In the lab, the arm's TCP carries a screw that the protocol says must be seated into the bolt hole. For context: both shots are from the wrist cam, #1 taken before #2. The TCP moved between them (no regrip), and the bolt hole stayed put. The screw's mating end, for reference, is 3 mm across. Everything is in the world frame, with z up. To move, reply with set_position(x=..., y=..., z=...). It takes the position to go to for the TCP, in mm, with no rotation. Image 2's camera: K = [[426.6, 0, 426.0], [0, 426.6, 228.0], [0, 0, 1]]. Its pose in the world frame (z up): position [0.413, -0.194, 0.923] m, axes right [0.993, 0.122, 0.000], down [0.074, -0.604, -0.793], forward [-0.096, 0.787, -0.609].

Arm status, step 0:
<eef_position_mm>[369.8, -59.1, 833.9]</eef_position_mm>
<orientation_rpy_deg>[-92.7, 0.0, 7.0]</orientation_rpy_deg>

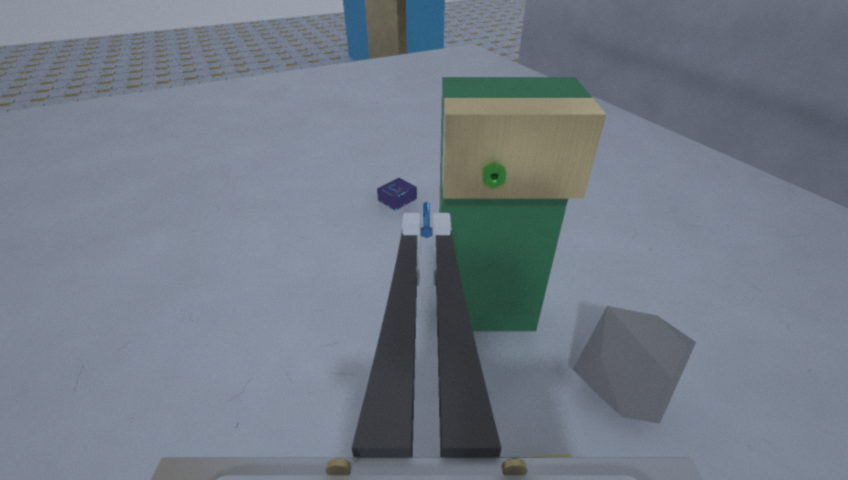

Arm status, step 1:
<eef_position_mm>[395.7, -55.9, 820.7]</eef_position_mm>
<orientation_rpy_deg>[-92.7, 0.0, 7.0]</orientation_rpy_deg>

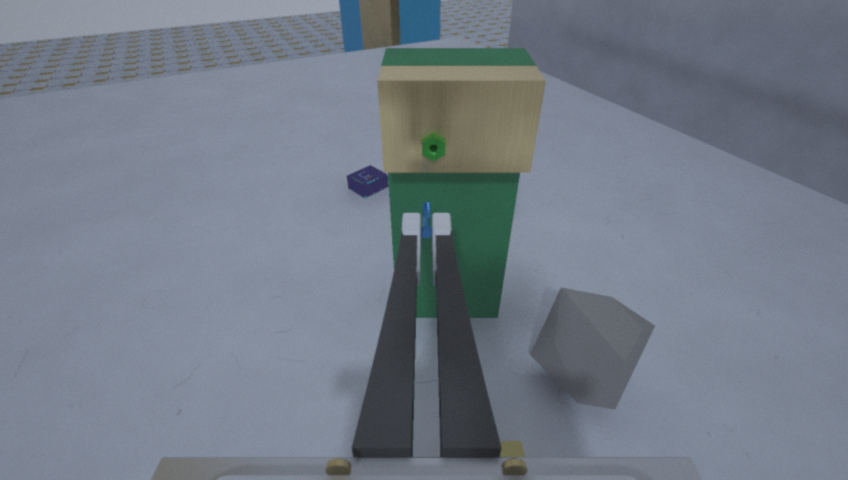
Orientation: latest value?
[-92.7, 0.0, 7.0]
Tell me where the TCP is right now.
[395.7, -55.9, 820.7]
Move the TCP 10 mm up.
set_position(x=395.7, y=-55.9, z=830.7)
